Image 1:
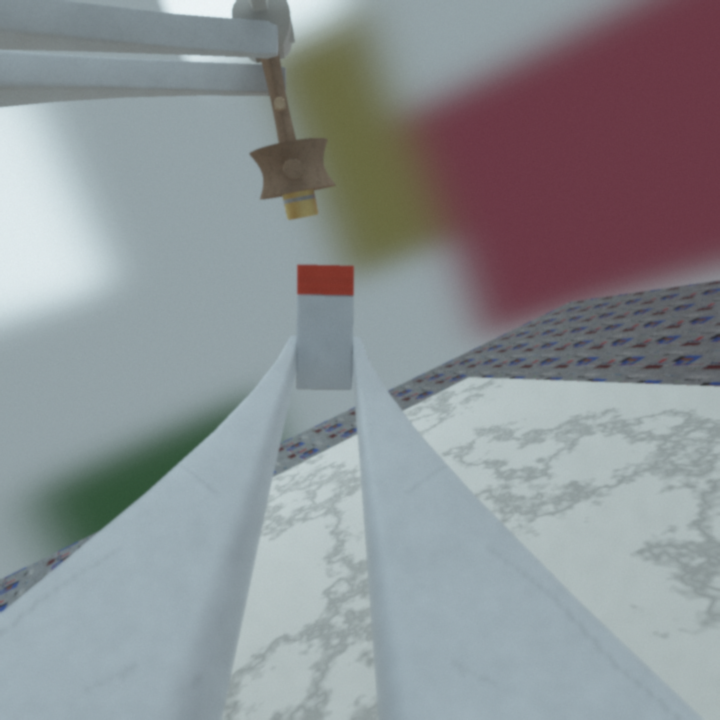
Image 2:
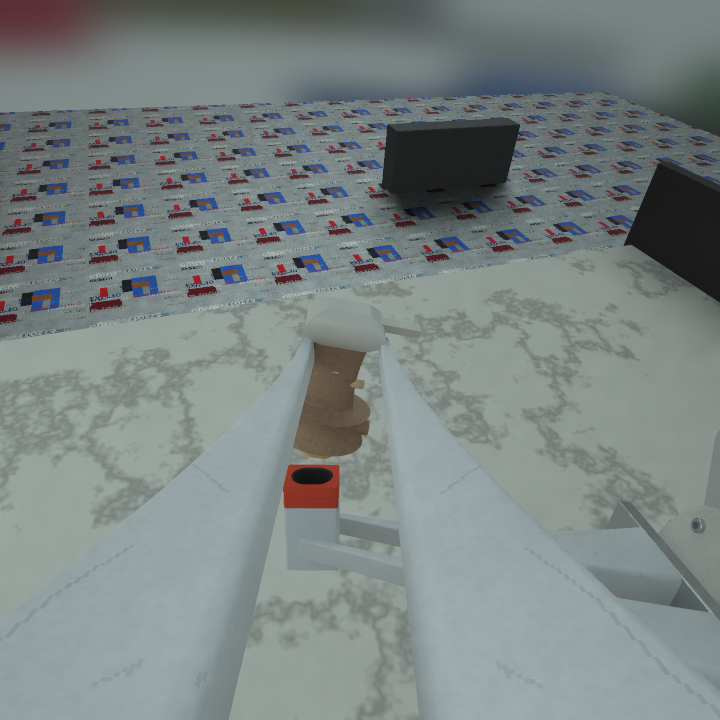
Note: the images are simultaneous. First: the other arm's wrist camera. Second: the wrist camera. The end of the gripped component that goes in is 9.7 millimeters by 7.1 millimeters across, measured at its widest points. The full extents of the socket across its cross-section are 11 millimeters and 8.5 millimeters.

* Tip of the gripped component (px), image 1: [303, 217]
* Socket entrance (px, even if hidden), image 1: [326, 268]
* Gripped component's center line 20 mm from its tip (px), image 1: [283, 122]
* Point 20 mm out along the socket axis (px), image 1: [327, 179]
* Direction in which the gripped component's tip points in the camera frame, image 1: [0.18, 0.94, 0.29]
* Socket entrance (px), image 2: [312, 475]
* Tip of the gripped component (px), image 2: [317, 449]
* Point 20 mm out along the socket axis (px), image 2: [310, 410]
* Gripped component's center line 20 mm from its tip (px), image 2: [331, 388]
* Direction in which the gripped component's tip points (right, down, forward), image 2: [-0.21, 0.84, 0.49]
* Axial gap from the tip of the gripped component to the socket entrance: 11 mm
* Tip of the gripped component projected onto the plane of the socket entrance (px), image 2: [317, 486]
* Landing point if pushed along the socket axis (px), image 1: [302, 266]

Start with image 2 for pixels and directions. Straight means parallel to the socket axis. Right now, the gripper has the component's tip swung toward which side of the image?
Left

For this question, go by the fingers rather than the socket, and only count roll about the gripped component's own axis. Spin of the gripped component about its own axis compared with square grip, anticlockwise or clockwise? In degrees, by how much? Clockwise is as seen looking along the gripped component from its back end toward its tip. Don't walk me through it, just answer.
1° anticlockwise

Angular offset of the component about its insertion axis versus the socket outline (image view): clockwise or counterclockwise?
counterclockwise

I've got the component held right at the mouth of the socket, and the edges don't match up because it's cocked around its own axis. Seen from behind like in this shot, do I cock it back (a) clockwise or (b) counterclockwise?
a

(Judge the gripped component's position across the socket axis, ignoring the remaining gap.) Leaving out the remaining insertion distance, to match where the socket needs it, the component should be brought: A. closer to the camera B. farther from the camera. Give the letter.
B

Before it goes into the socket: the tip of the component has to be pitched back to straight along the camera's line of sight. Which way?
Toward the lens

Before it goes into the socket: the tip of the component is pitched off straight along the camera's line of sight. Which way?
Away from the lens

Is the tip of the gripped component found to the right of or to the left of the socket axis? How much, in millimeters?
1 mm right

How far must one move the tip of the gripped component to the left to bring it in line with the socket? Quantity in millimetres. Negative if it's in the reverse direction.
1

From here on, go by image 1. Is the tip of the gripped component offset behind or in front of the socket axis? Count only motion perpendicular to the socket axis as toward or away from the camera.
In front
